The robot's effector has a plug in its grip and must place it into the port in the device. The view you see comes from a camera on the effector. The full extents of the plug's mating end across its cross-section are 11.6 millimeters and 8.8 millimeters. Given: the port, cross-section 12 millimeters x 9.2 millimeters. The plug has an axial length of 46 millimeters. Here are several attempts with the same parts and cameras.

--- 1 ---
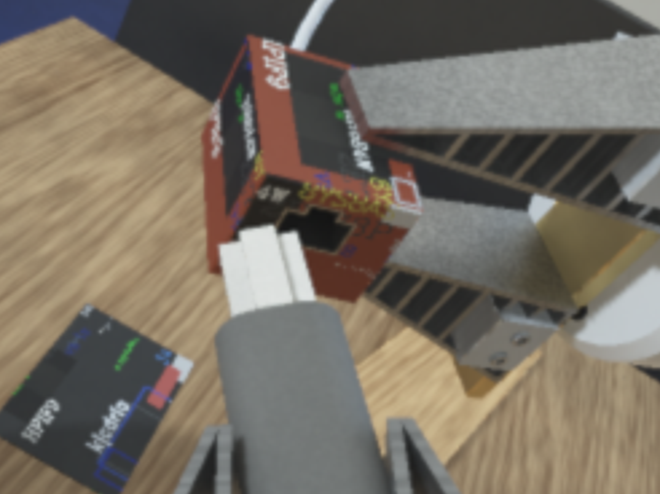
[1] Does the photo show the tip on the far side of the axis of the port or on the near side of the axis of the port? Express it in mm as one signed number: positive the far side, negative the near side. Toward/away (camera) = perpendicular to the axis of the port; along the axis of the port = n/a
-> -9.7
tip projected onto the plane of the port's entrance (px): (253, 198)

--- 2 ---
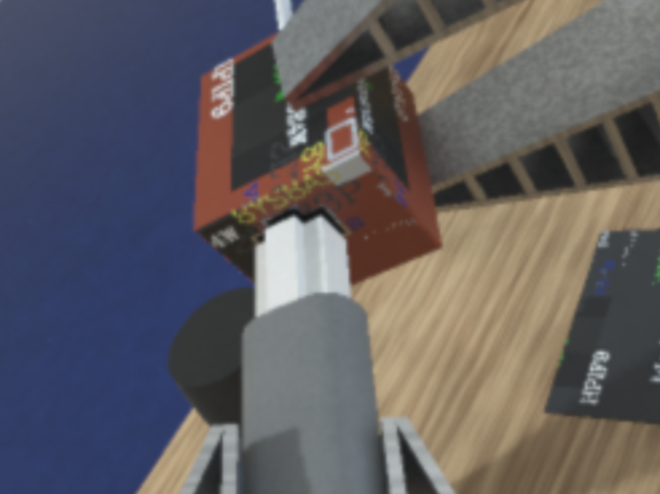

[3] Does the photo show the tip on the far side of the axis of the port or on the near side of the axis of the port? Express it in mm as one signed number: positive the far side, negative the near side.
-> -0.1
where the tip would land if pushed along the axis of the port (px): (300, 235)

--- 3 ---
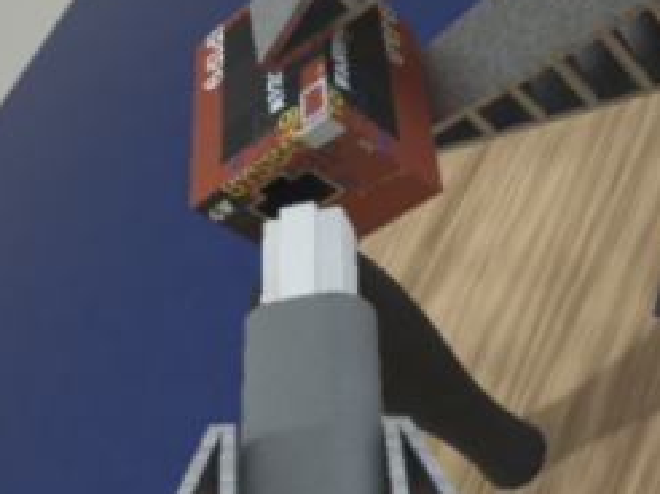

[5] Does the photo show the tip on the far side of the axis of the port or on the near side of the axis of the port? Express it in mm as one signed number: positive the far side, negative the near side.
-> -0.8
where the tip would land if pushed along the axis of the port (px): (307, 195)

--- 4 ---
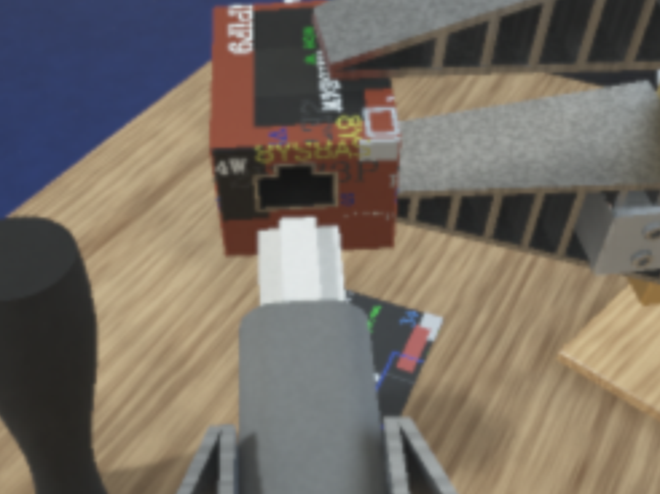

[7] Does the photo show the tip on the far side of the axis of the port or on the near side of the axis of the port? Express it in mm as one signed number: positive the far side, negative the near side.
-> 0.0
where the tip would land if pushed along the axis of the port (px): (296, 191)

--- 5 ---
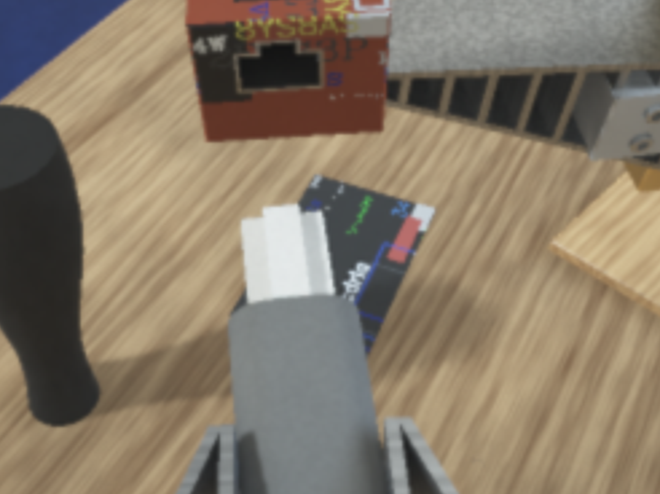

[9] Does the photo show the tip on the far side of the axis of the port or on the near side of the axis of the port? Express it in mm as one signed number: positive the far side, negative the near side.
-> +12.2
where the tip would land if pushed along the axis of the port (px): (277, 126)

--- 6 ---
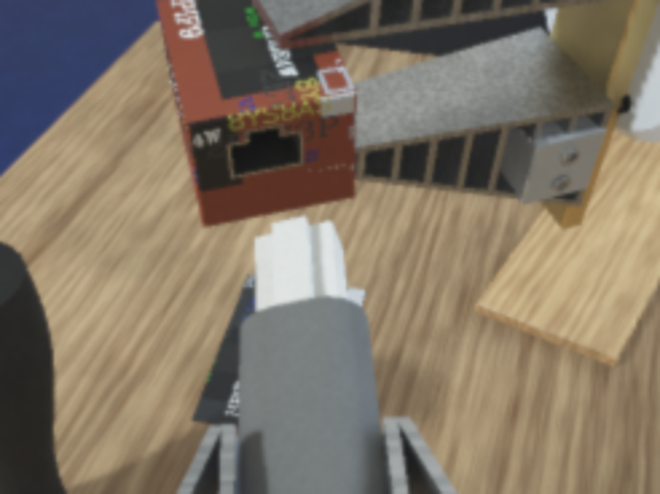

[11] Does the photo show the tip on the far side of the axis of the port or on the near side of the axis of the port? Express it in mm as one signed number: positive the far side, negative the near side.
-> -4.3
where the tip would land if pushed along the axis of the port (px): (264, 135)

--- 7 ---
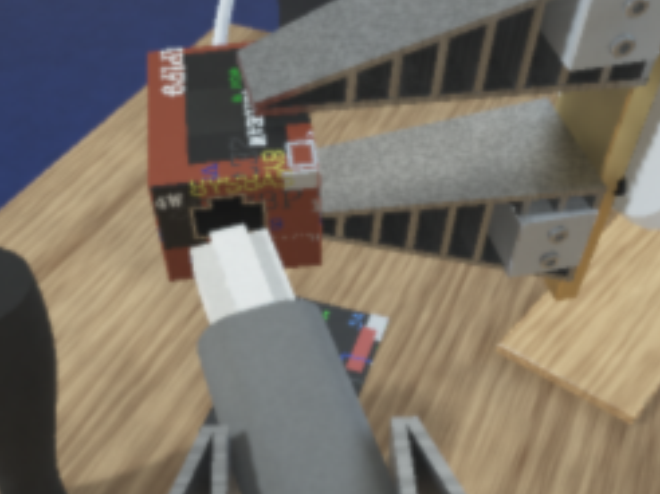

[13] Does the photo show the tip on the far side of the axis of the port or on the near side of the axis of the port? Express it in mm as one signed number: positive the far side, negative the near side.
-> -13.3
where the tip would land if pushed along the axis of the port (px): (222, 165)
